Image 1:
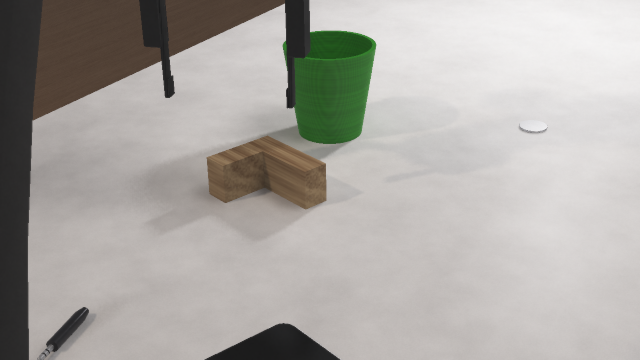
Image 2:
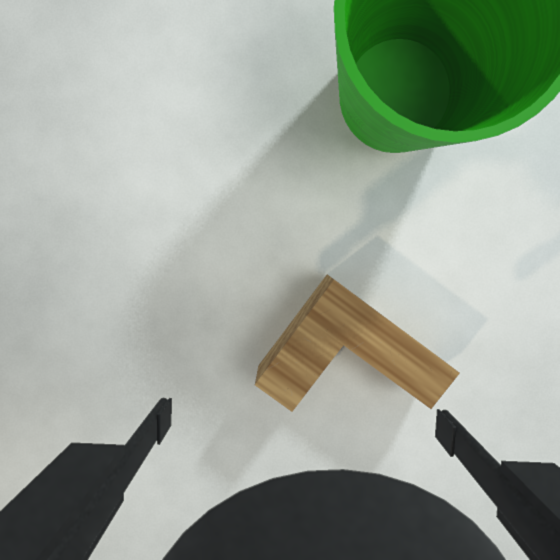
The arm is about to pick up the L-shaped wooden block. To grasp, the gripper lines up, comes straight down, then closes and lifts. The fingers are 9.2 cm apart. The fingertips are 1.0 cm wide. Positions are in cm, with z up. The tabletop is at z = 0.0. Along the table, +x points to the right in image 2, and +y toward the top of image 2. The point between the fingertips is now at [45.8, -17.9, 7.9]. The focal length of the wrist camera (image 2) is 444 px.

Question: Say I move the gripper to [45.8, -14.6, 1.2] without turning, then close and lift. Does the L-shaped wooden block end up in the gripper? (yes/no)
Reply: no
